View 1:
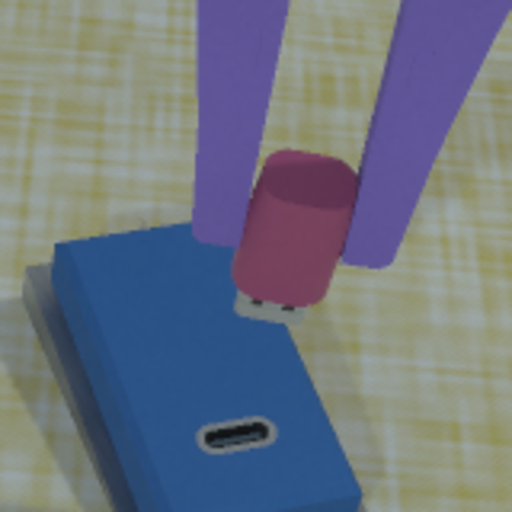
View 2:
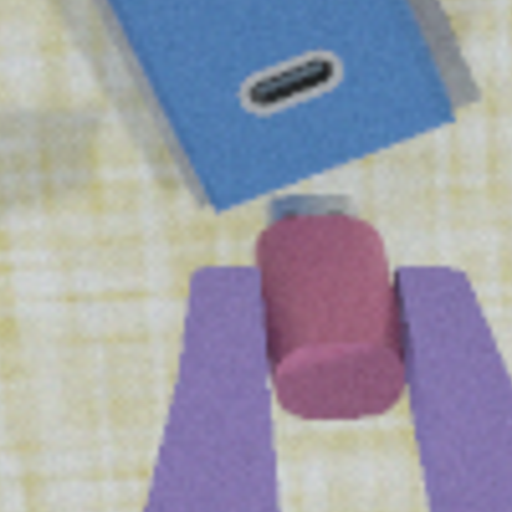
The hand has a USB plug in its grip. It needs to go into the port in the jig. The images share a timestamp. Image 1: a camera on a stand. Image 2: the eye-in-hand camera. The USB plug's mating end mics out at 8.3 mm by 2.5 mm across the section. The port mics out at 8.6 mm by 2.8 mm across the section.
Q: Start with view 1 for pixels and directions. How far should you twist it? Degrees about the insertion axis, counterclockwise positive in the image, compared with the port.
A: +24
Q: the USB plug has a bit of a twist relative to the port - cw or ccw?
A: cw
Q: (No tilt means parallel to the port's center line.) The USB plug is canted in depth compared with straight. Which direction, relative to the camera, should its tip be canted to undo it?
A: Toward the camera
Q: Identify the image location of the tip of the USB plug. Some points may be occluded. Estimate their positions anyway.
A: (268, 313)
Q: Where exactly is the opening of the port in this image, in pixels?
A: (236, 435)
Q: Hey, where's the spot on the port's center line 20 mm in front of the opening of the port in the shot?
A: (263, 332)
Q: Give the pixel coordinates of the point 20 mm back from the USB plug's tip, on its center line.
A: (302, 204)
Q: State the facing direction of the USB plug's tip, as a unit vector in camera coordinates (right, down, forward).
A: [-0.12, 0.53, 0.84]
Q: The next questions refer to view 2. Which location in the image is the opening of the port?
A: (291, 82)
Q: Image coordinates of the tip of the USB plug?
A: (309, 205)
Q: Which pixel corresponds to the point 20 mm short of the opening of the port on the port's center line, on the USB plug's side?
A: (306, 186)
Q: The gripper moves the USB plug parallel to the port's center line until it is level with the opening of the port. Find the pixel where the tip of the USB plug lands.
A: (291, 82)
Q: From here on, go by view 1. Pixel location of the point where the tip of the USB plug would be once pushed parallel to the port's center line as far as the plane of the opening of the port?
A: (237, 435)
